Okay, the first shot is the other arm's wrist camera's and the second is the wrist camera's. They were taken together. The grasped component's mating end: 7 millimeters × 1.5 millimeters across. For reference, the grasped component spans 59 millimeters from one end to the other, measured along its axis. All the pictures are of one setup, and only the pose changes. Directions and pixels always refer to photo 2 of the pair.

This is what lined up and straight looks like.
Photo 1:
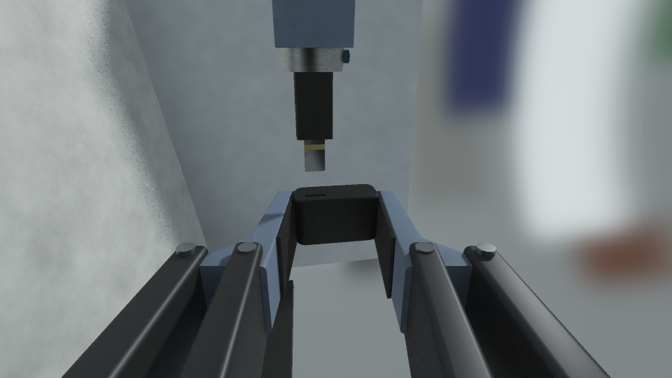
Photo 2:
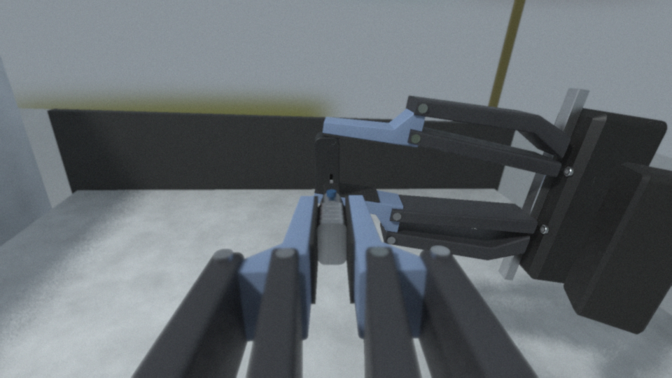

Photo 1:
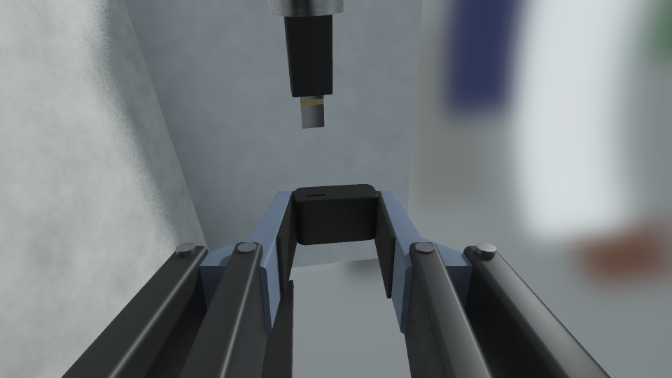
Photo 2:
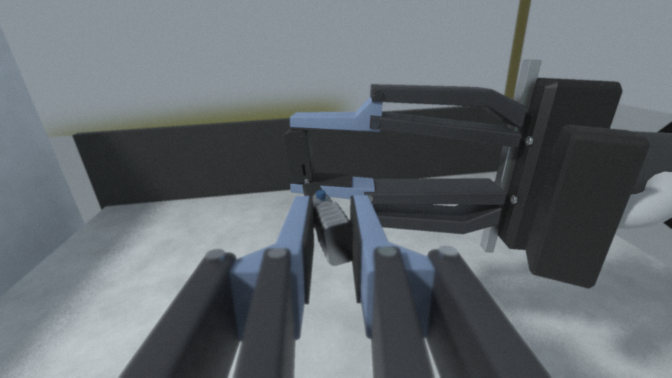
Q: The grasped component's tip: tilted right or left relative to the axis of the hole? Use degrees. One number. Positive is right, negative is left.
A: -16

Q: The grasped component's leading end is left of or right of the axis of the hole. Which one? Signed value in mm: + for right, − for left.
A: 4.2

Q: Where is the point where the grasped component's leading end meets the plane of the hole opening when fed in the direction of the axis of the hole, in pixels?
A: (311, 170)

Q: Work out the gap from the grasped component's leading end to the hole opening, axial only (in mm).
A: 25.7 mm

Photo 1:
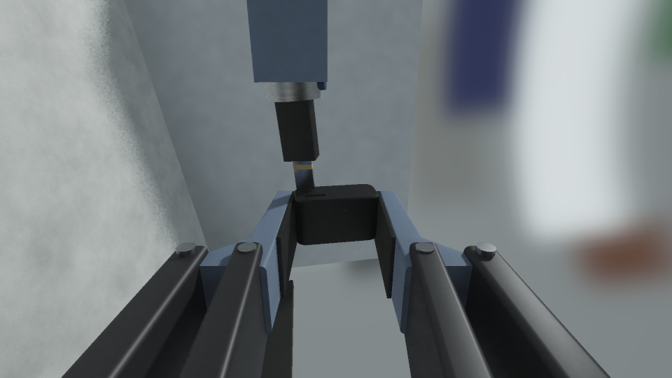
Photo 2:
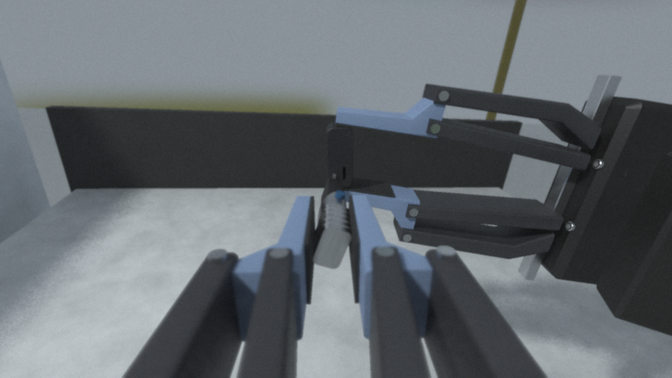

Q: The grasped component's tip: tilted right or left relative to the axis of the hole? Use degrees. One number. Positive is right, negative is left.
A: 1

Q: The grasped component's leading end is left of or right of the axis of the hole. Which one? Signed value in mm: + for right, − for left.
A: -6.3

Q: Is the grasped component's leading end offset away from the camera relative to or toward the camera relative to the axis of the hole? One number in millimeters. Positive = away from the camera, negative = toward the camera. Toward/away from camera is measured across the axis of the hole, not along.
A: 2.6

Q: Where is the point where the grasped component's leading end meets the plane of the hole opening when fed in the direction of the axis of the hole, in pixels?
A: (332, 179)

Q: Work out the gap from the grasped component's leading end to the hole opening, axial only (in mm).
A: 0.5 mm

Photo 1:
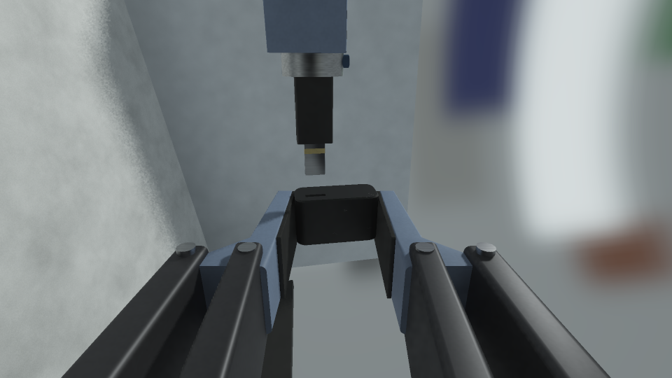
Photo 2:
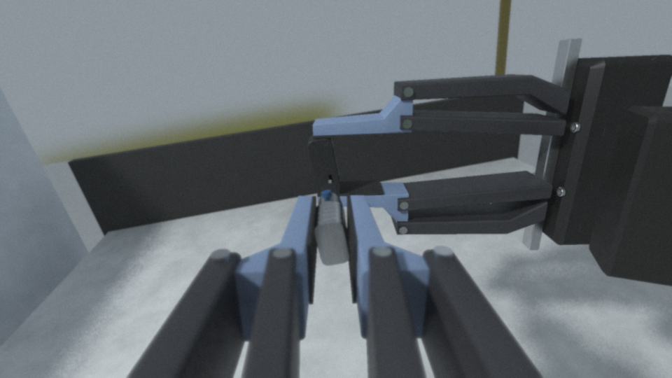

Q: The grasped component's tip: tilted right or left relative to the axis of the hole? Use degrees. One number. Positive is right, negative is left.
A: 0

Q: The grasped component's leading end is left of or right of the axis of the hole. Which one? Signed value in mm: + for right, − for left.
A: 0.0

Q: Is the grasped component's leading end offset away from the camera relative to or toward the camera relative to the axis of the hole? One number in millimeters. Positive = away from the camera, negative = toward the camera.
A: 0.0

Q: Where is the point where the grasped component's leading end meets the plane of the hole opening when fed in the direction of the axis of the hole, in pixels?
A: (331, 181)

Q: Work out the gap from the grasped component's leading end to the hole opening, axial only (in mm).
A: 8.1 mm

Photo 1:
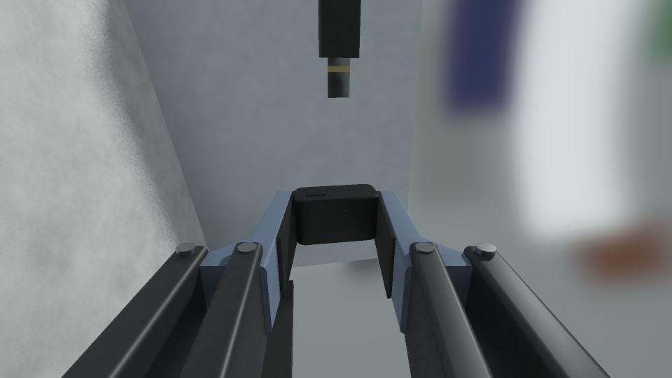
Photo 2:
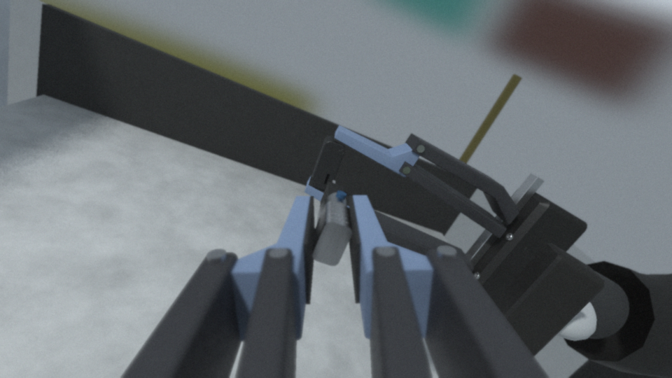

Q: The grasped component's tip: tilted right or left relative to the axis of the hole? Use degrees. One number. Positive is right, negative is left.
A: 0

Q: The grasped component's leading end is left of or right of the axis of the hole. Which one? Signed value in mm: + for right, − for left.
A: 2.6

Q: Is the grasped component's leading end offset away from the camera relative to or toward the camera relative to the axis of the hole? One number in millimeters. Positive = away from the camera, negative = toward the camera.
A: -7.6

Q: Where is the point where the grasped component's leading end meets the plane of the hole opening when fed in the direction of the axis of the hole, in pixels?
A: (331, 167)

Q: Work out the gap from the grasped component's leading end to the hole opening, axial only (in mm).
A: 33.9 mm
